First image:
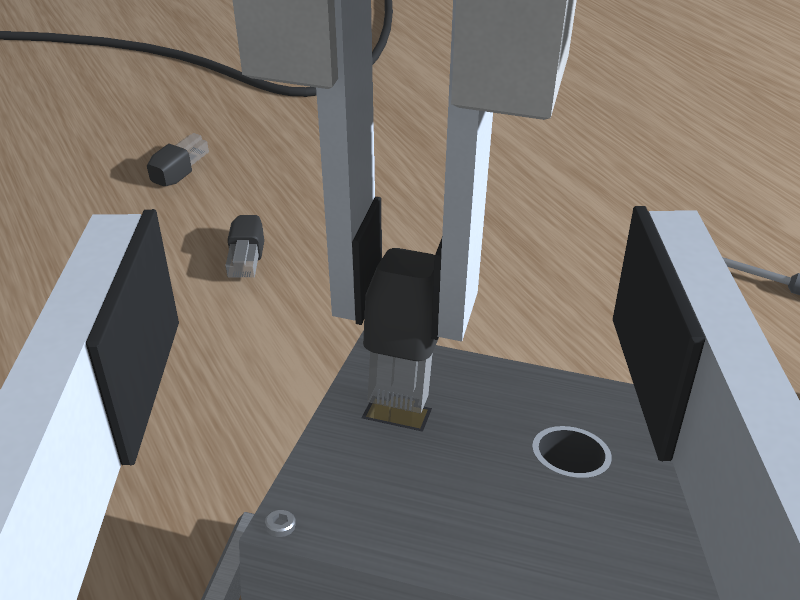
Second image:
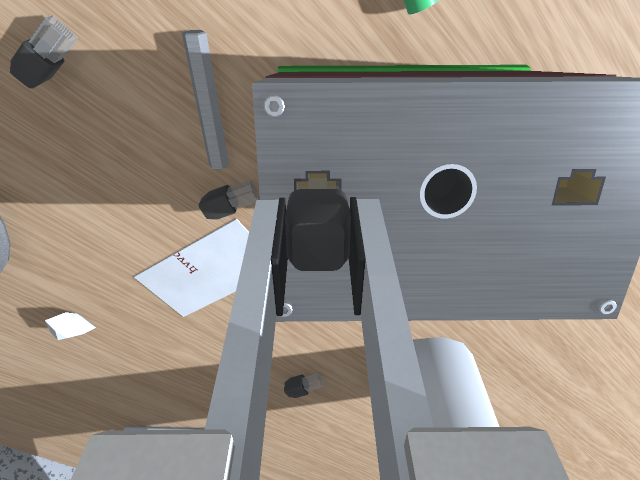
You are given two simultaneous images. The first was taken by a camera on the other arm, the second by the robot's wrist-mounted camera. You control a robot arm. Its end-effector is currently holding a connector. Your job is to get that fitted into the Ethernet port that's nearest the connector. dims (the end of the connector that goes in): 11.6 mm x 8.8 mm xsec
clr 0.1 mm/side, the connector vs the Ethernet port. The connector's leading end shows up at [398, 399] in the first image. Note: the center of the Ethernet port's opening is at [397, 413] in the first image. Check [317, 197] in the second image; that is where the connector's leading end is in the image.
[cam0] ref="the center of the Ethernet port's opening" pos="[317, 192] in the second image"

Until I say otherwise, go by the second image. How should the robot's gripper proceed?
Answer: It's lined up and straight, so guide it straight in.
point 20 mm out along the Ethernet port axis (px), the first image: [403, 334]
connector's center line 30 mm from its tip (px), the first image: [407, 275]
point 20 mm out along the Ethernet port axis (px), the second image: [317, 218]
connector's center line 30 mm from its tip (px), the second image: [318, 242]
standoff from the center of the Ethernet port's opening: 3.7 mm
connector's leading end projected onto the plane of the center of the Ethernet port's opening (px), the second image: [317, 193]
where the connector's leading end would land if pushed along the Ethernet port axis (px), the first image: [396, 413]
